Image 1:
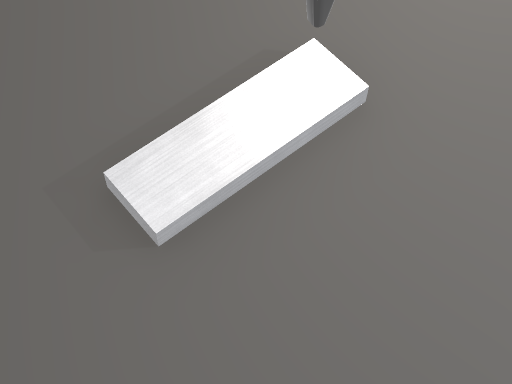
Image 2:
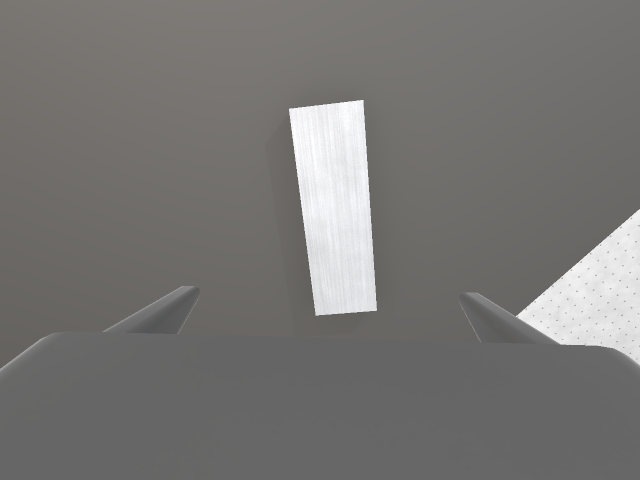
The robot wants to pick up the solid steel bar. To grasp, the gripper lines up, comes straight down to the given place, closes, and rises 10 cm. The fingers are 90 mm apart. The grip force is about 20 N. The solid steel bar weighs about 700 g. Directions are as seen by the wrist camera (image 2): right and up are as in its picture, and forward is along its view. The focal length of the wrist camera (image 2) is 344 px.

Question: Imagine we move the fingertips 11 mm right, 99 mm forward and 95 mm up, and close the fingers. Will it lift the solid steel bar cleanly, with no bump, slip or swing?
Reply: No
